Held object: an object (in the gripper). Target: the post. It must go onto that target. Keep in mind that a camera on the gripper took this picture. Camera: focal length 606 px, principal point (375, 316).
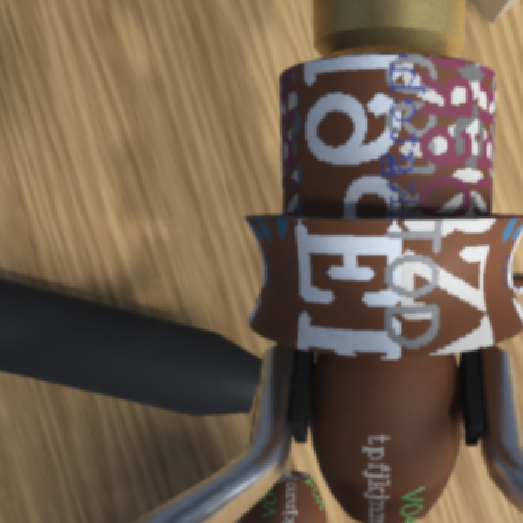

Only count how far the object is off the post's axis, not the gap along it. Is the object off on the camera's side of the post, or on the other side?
the camera's side
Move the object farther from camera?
Yes
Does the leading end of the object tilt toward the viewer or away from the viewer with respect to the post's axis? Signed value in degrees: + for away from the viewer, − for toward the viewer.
0.0
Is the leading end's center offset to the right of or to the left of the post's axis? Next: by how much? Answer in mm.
Left, 0.1 mm
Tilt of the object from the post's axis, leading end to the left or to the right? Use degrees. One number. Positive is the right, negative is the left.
-0.6
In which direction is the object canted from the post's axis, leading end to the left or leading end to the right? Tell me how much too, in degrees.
Left, 0.6°
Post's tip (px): (388, 61)
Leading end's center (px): (387, 78)
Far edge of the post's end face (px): (388, 74)
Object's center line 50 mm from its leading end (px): (386, 392)
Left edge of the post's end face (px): (326, 60)
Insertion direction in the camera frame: [0.01, -0.98, -0.19]
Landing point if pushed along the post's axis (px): (387, 53)
